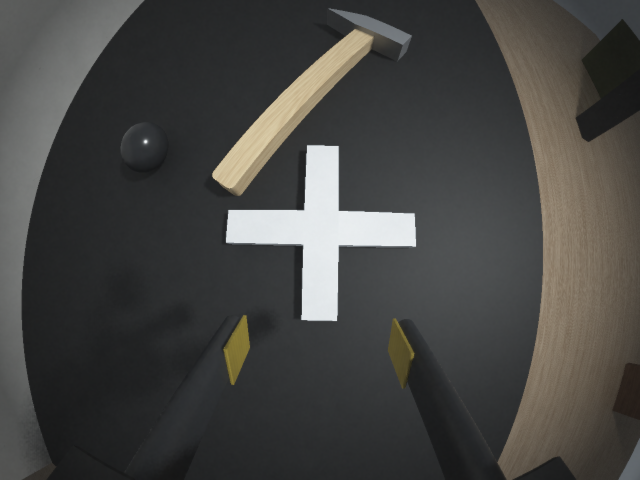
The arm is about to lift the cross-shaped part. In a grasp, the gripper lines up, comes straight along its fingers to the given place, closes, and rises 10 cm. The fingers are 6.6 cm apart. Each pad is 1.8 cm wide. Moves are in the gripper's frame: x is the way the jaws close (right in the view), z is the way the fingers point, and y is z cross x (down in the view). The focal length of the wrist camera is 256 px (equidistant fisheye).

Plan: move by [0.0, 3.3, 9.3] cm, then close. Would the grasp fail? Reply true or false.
false

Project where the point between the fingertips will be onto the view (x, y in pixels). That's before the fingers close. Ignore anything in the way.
[319, 308]

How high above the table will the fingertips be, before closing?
0.8 cm
